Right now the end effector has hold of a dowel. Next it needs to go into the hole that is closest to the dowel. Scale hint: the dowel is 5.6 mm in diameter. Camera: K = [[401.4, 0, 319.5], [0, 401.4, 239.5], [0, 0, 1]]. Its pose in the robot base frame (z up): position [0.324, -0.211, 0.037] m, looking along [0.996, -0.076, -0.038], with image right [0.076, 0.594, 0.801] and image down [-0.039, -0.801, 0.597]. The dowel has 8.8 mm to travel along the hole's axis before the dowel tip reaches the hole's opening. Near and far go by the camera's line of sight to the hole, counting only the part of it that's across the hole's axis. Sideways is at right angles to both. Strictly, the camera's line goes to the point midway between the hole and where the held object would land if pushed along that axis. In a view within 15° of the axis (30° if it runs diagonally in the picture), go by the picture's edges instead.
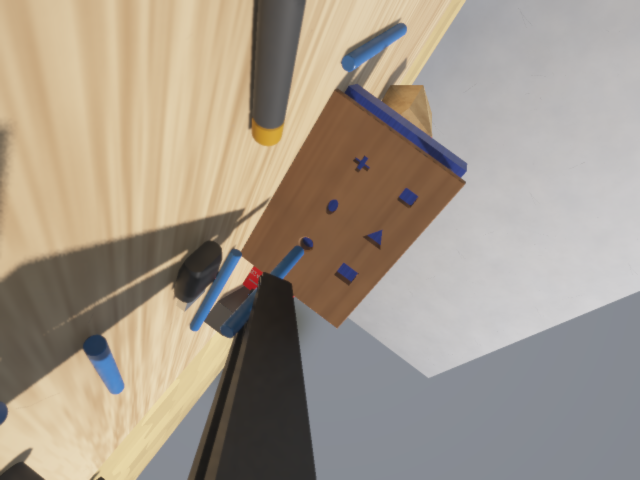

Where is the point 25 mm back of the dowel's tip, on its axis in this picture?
(274, 278)
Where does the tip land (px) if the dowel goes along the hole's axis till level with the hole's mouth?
(305, 243)
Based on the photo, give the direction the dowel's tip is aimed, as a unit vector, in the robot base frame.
[0.86, 0.51, 0.00]
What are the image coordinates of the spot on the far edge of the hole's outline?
(302, 248)
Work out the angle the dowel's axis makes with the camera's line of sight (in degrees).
38
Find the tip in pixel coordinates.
(298, 250)
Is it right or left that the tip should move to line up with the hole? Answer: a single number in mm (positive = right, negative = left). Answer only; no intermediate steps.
0.5
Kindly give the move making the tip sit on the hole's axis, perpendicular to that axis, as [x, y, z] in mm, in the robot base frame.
[0.2, -0.4, 0.4]
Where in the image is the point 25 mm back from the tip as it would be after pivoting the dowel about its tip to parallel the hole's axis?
(275, 275)
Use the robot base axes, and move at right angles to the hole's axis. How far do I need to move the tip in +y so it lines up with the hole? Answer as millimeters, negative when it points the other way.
-0.4
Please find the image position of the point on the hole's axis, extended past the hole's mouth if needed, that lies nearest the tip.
(299, 251)
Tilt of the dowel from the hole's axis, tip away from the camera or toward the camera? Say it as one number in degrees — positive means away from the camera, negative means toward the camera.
-4
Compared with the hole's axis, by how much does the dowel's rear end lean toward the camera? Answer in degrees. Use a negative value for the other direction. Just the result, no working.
-4
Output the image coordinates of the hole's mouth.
(306, 244)
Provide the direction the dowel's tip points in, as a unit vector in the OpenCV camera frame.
[0.37, -0.44, 0.82]
